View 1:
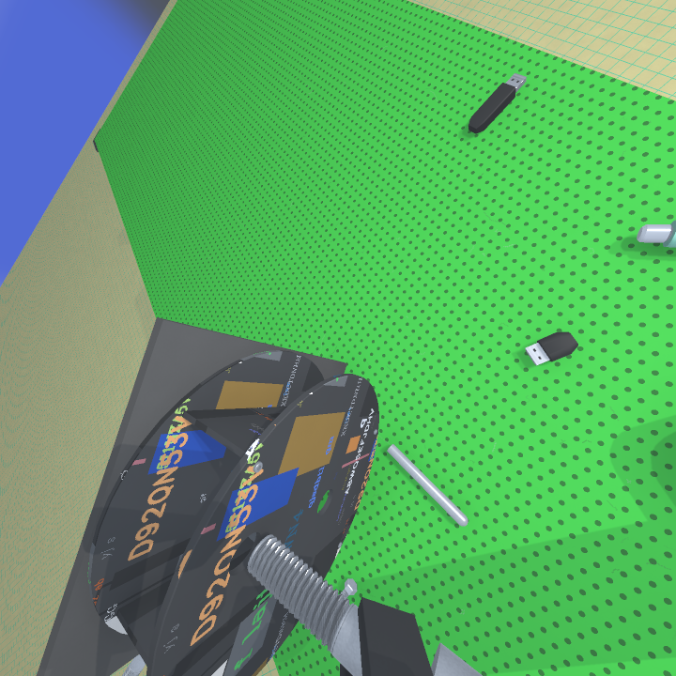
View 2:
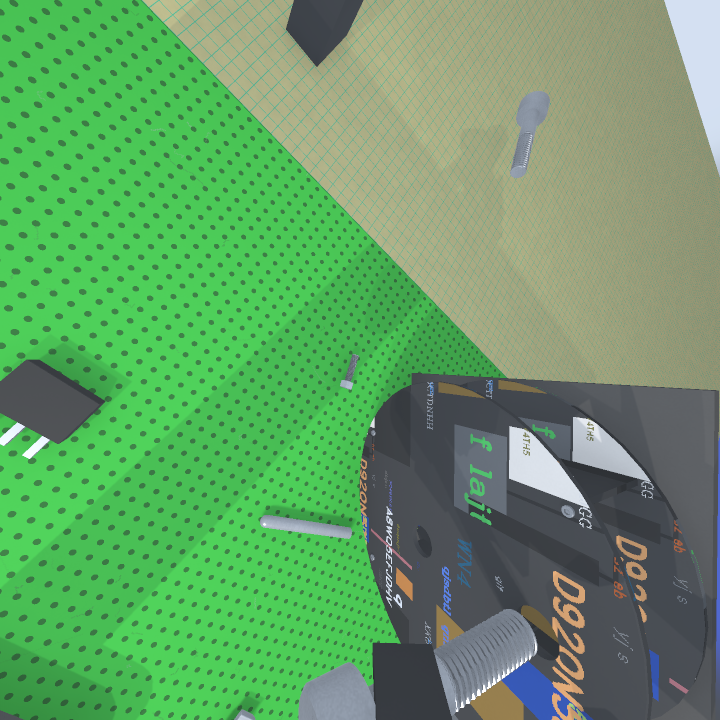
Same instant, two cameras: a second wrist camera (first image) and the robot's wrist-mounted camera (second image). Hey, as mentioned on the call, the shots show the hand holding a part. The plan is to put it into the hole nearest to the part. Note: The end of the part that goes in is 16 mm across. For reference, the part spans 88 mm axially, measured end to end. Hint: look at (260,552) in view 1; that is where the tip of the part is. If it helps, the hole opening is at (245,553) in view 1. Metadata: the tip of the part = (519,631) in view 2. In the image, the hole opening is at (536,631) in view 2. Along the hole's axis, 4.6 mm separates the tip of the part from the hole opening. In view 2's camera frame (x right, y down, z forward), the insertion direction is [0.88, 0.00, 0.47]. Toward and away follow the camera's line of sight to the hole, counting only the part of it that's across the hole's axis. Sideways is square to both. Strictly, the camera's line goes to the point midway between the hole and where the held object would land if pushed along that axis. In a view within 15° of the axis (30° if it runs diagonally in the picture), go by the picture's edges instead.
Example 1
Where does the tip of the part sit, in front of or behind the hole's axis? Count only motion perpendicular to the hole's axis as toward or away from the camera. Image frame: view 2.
Behind
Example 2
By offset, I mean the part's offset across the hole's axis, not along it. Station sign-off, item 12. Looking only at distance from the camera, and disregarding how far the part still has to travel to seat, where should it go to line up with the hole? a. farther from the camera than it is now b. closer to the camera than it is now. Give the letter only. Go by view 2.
b
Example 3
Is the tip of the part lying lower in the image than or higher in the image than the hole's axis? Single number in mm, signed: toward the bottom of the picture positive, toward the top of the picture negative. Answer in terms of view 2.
-3
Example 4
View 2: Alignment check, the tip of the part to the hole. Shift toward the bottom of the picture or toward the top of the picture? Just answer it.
Down
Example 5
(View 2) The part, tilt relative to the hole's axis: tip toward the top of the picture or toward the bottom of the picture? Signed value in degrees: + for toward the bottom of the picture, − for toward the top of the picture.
+1
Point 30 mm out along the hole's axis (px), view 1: (298,602)
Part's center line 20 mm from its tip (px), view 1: (295,583)
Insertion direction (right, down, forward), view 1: [-0.83, -0.25, 0.50]
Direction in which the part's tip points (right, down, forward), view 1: [-0.82, -0.26, 0.50]
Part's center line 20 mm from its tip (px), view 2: (486,652)
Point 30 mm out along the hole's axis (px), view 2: (485,666)
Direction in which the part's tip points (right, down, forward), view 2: [0.88, 0.02, 0.47]
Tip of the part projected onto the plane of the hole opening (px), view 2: (526,627)
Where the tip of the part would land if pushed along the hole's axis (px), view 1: (253,545)
